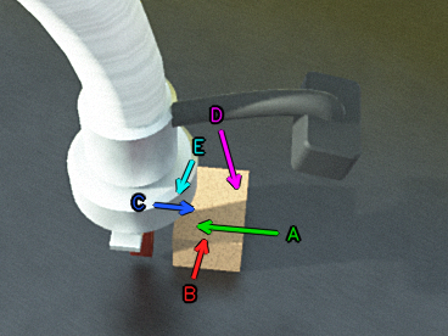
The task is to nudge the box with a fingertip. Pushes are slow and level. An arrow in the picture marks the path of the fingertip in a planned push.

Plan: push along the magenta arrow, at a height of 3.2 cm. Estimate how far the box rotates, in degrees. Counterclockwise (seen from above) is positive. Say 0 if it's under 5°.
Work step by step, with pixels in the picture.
The push goes from [221, 131] to [236, 186].
In the picture, it goes mostly down.
The center of mass is at [210, 218]. Projected to the push's height, it's at [211, 208].
The push's line passes right of the center of mass.
Pushing down, right of the center of mass, turns it clockwise.
Answer: -11
